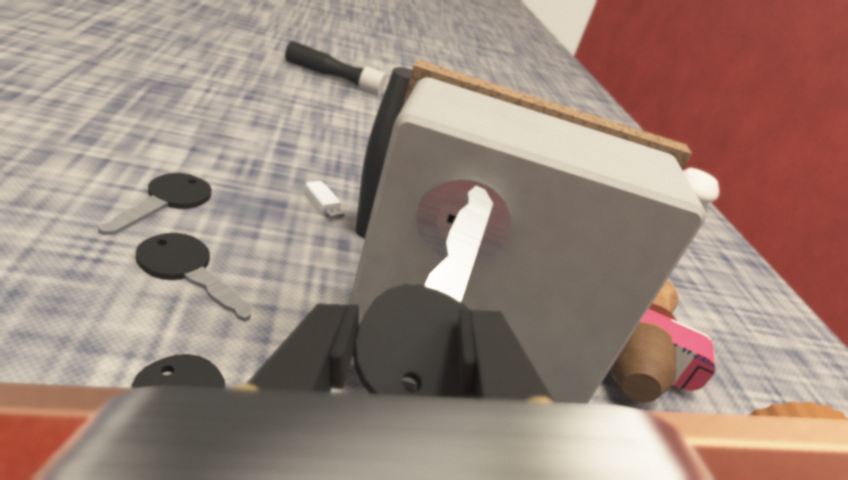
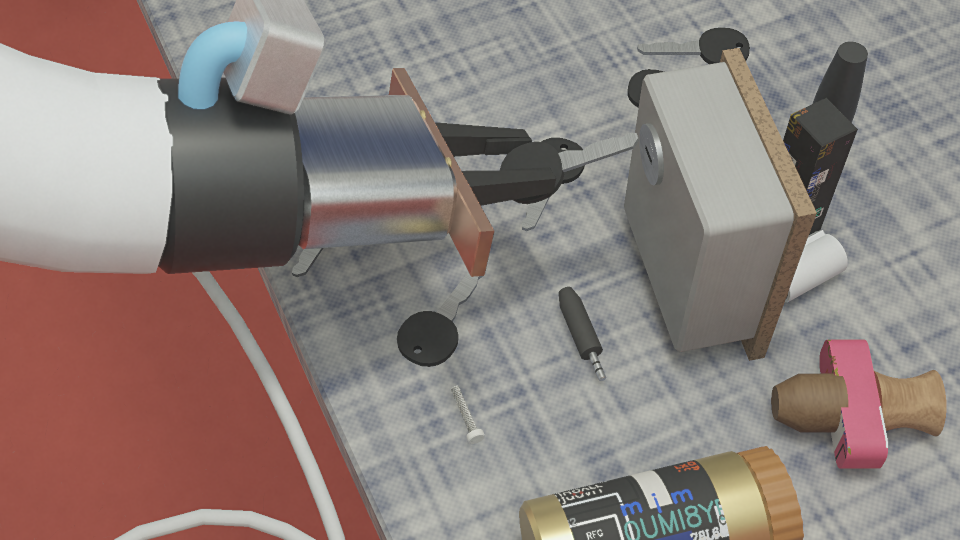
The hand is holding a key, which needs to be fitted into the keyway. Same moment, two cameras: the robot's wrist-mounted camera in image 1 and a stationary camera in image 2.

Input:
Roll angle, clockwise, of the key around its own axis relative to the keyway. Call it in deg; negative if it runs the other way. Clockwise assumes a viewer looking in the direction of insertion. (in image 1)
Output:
7

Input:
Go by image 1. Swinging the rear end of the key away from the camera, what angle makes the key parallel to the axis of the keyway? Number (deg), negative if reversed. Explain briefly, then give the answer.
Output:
Tip at (478, 190)
50 mm back along its center line: (415, 367)
If it were straight, that would be at (459, 318)
The difference has a component of 67.6 px away from the camera
At about 4.11 px/mm, that's 67.6 / 4.11 = 16.4 mm
Its rear end leans asin(16.4 / 50) = 19° that way, so its tip points toward the camera
Final answer: -19

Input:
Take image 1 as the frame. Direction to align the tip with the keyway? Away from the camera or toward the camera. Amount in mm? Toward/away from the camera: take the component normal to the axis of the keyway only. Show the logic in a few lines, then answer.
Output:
Image 1: tip at (478, 190), keyway at (463, 222)
Image 2: tip at (637, 136), keyway at (648, 154)
Let g be the gap along the axis, d the offset away from image 1's camera, and s the offset to the right in image 1
s ≈ 2.5 mm
In image 1 it looks -8.5 mm out along the axis: 0.5 g + 0.87 d - 0.01 s = -8.5
In image 2 it looks 3.1 mm out along the axis: 0.96 g + 0.18 d - 0.19 s = 3.1
Solving: g = 6.2 mm, d = -13.3 mm
Final answer: away, 13.3 mm

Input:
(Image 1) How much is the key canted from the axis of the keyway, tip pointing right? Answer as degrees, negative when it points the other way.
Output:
7

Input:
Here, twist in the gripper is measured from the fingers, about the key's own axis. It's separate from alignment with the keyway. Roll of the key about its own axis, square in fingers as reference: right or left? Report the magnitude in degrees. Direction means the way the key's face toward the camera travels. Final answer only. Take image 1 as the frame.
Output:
right, 17°
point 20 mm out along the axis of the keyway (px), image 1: (455, 263)
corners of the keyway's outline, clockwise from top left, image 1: (449, 213), (480, 223), (477, 232), (446, 222)
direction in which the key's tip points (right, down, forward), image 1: [0.30, -0.74, 0.61]
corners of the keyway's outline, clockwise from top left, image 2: (645, 144), (652, 160), (651, 165), (645, 149)
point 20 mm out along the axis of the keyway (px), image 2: (602, 162)
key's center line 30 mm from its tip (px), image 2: (567, 160)
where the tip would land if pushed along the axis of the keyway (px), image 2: (652, 134)
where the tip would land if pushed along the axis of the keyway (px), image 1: (480, 179)
